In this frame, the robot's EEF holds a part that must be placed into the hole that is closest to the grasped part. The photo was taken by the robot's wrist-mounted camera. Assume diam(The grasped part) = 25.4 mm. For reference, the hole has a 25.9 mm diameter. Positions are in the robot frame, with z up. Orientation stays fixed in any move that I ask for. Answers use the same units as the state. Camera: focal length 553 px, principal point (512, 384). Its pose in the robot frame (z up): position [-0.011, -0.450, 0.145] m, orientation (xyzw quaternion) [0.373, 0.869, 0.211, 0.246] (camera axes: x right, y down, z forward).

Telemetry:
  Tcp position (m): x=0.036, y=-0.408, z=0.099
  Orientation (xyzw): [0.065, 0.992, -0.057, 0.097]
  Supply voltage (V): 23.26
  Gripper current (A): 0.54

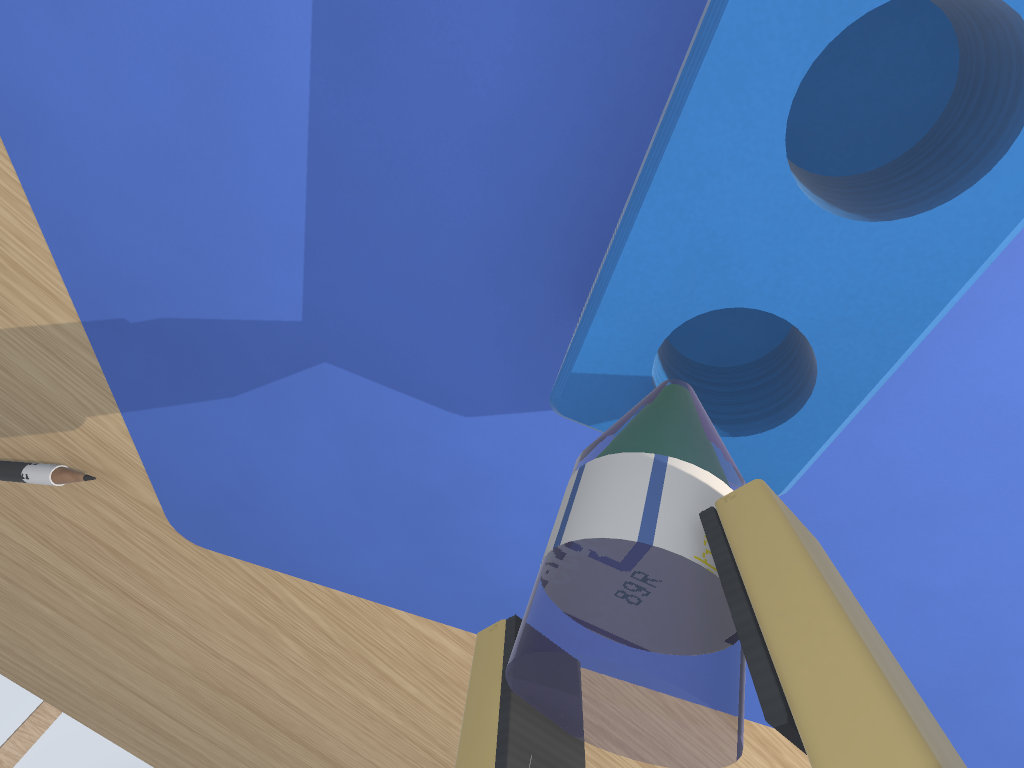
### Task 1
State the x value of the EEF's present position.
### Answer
0.036
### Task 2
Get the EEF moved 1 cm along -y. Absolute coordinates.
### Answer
x=0.036, y=-0.418, z=0.099
